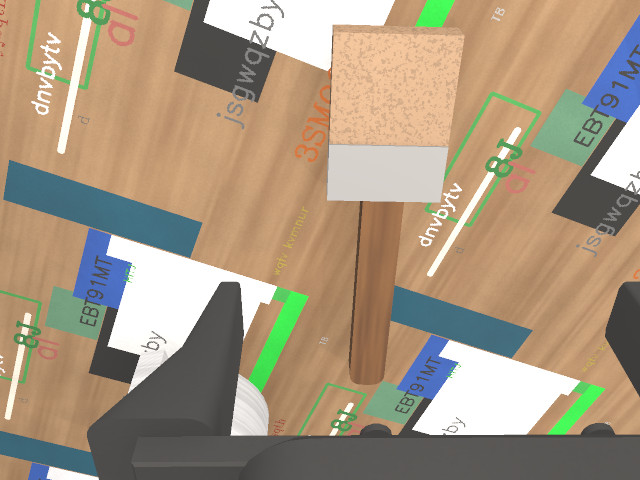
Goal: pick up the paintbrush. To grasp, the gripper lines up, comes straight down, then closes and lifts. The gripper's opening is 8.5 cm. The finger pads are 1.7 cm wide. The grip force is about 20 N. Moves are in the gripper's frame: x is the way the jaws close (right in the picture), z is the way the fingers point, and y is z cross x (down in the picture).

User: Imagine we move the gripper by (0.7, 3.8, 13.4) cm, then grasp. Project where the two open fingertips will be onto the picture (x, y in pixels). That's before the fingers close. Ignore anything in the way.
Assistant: (290, 184) and (482, 184)

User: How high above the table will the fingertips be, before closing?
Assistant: 0.5 cm

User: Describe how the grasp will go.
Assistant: It's held firmly, and lifts cleanly.
